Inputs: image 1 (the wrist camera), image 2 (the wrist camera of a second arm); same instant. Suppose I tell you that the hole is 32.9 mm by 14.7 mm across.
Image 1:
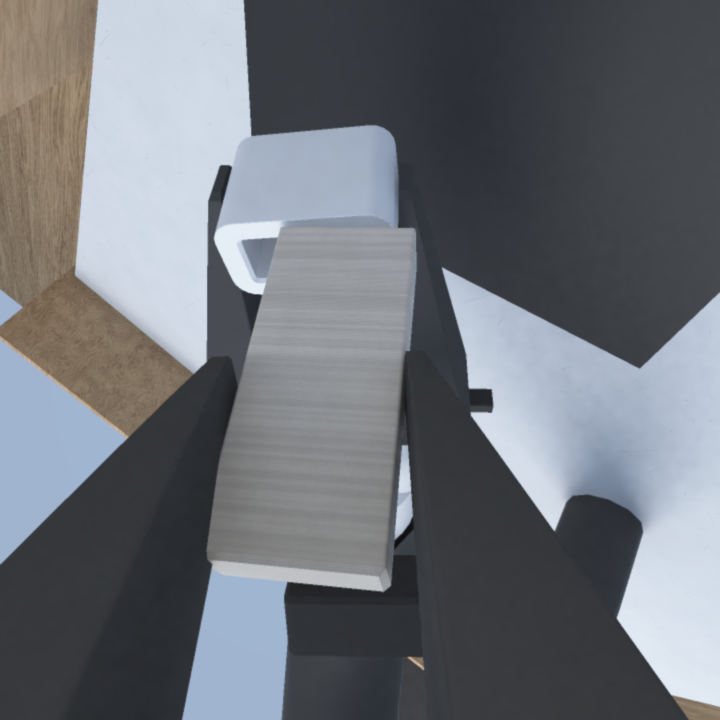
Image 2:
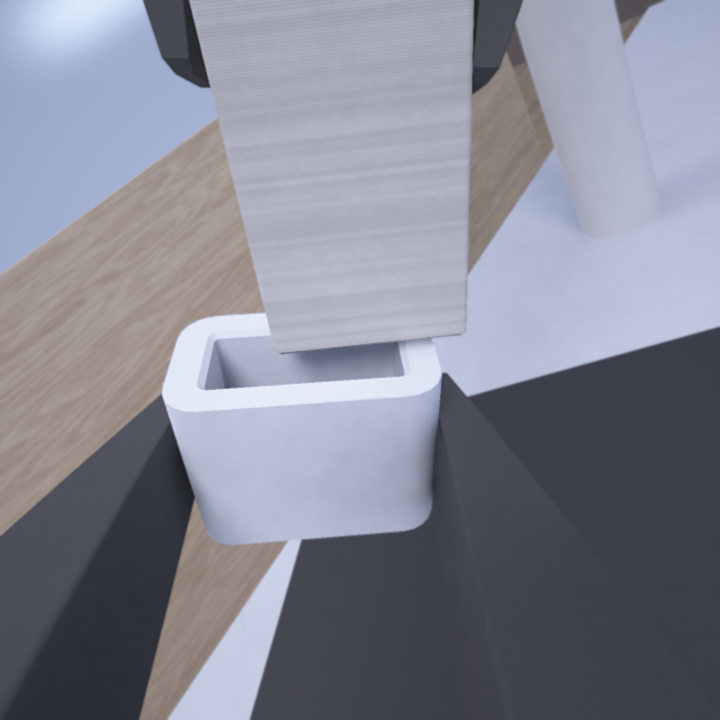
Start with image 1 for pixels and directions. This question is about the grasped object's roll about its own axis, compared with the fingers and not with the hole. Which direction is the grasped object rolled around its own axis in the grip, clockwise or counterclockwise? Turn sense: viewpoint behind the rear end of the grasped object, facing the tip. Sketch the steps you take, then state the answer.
Across its tip, its midline runs from (290, 244) to (412, 246)
Square in the fingers, that would run from (289, 241) to (412, 248)
So it's rolled about 3° counterclockwise
Answer: Counterclockwise
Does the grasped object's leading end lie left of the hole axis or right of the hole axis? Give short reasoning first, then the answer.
Tip at (350, 245), hole at (309, 258)
Gap along the axis ≈ 1.3 mm
Pushed straight in, it lands at (350, 241)
Its miss has a component of 39.2 px right
Scale that way ≈ 3.95 px/mm
Offset = 39.2 / 3.95 = 9.9 mm
Answer: Right
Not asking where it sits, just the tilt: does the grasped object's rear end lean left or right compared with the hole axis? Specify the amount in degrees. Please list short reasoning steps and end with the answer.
Tip at (350, 245)
50 mm back along its center line: (319, 427)
If it were straight, that would be at (336, 427)
The difference has a component of 16.9 px left
At about 5.02 px/mm, that's 16.9 / 5.02 = 3.4 mm
Its rear end leans asin(3.4 / 50) = 4° that way, so its tip points right
Answer: 4° left
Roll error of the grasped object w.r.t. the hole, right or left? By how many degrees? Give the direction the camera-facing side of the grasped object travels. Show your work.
Across its tip, its midline runs from (290, 244) to (412, 246)
Matched to the hole, that would run from (290, 245) to (412, 244)
So it's rolled about 2° right
Answer: 2° right
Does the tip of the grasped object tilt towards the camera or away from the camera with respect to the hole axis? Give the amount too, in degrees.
1° towards
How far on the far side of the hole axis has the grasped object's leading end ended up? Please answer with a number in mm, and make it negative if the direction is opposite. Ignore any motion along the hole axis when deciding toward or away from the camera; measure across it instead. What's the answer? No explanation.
-7.9
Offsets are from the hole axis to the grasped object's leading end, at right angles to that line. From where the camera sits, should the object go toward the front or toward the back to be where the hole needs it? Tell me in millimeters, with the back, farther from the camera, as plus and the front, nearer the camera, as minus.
+7.9 mm
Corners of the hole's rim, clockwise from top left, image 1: (239, 242), (369, 233), (375, 274), (256, 281)
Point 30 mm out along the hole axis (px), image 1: (297, 355)
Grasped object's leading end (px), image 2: (368, 324)
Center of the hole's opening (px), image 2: (304, 352)
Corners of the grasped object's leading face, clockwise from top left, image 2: (285, 314), (448, 297), (460, 335), (281, 355)
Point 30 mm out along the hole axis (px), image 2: (285, 181)
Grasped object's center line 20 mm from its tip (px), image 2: (357, 220)
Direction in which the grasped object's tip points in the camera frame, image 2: [0.10, 0.78, 0.62]
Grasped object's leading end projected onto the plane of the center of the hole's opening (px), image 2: (368, 330)
